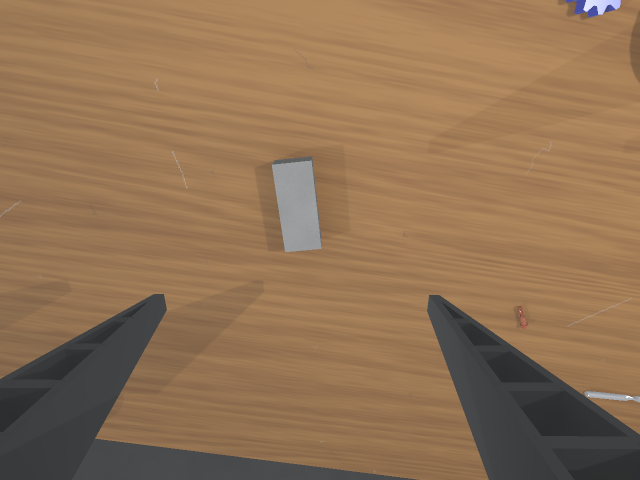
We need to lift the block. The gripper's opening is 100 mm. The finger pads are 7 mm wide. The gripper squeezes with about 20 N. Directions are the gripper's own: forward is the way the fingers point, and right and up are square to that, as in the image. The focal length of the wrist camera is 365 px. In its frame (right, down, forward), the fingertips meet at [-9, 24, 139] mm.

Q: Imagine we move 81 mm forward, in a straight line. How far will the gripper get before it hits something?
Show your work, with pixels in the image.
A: Path of the gripper's tip: [296, 302] to [305, 227]
Height above the table: 95 mm to 13 mm
Nothing is in the way.
Answer: All the way
